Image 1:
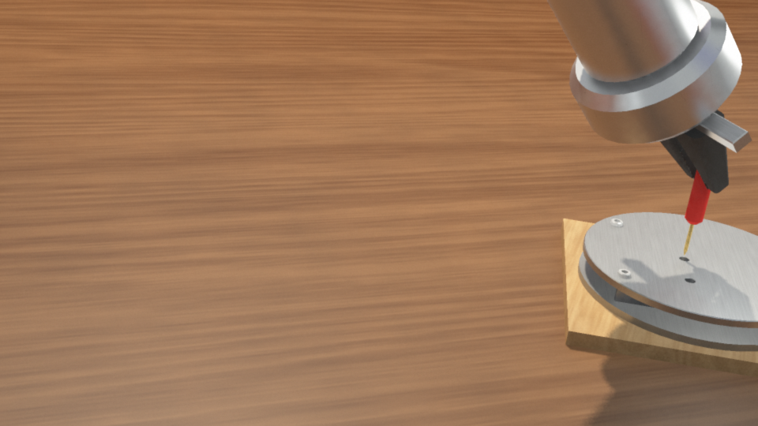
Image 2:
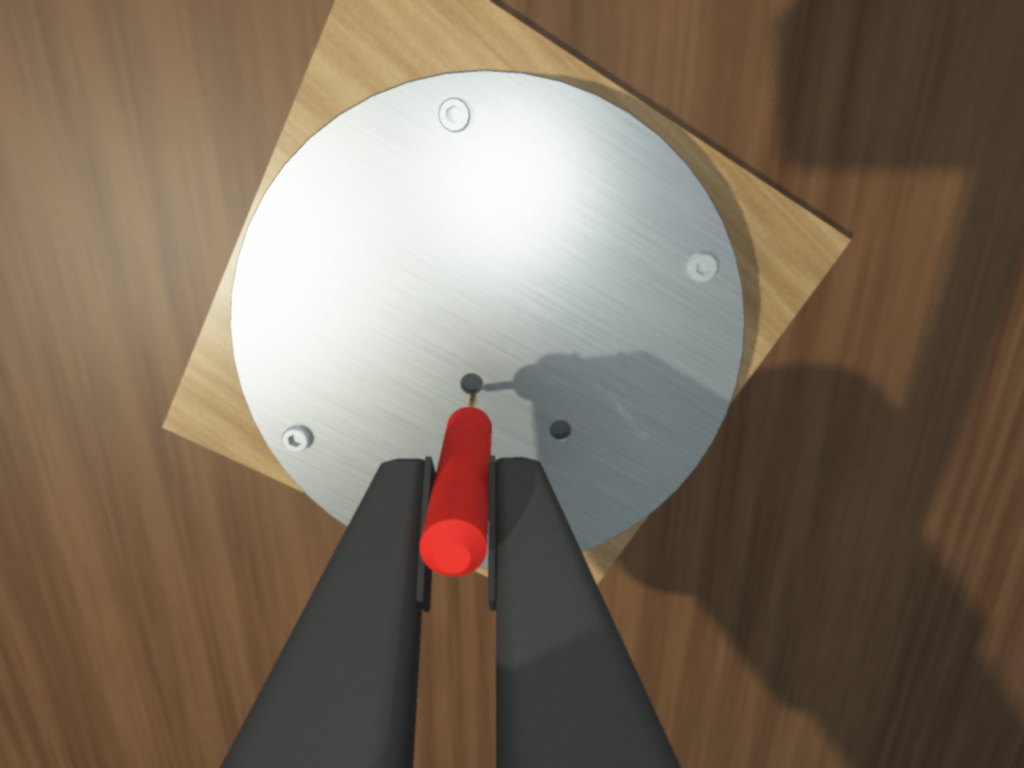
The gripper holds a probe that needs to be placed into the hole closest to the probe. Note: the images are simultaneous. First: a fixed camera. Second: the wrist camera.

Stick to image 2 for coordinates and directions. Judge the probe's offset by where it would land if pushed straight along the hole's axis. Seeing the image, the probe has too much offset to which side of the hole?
The right
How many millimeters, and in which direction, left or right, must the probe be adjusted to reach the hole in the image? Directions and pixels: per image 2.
0.8 mm, left
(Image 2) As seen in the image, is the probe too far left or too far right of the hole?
Too far right
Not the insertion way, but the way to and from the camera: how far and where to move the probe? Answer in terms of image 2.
1.1 mm closer to the camera
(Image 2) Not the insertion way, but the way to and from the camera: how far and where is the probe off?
1.1 mm too far from the camera
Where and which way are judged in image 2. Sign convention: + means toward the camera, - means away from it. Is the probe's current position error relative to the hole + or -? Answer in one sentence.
The error is -.
